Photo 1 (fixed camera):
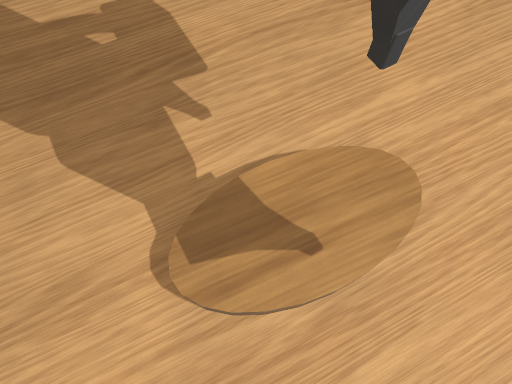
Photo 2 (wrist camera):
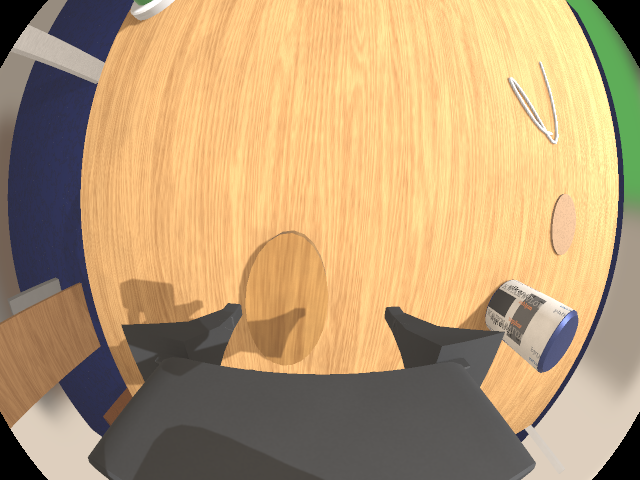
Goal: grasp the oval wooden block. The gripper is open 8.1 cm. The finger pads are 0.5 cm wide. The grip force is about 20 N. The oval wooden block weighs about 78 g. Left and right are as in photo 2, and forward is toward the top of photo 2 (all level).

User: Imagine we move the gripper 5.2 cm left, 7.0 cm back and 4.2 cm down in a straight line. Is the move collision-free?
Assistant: Yes.
